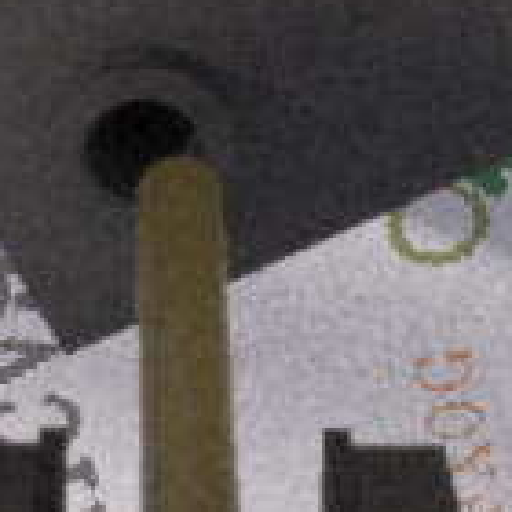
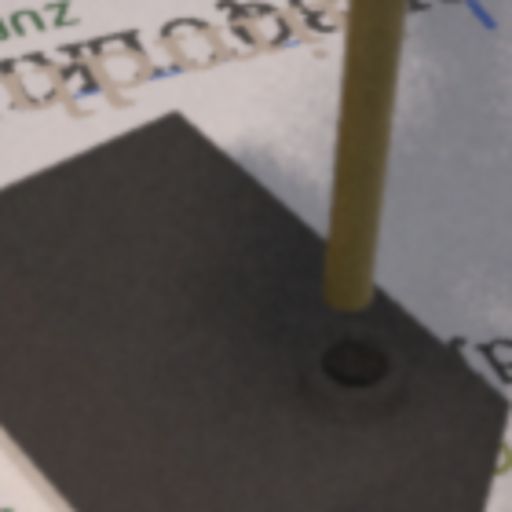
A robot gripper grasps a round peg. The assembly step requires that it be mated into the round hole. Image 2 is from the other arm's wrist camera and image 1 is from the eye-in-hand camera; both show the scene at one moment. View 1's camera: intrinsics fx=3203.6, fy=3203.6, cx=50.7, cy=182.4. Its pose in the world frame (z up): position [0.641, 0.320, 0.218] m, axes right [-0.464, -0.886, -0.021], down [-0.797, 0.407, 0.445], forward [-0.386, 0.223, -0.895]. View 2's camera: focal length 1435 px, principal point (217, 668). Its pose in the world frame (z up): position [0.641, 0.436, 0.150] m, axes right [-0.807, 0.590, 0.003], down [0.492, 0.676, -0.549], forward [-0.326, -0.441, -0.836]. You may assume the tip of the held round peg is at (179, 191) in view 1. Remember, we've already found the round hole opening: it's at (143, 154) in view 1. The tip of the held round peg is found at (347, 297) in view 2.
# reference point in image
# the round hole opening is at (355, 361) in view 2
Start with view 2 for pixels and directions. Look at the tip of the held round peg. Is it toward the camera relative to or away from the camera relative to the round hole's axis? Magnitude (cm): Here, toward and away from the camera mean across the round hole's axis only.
away, 0.17 cm

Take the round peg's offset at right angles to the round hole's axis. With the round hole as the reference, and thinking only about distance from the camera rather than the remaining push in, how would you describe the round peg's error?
Further from the camera than the target
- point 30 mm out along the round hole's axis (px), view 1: (146, 408)
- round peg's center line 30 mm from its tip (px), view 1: (188, 461)
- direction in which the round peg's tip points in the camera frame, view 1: [0.02, -0.45, 0.90]
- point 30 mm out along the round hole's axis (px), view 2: (384, 105)
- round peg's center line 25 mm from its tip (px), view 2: (370, 73)
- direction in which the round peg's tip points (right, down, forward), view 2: [0.00, 0.55, 0.84]
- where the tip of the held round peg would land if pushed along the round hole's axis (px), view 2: (341, 348)
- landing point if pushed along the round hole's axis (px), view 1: (177, 140)

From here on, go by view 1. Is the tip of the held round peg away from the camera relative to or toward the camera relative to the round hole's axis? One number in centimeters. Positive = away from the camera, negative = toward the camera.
-0.09

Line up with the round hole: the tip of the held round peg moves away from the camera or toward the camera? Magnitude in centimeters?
away, 0.09 cm
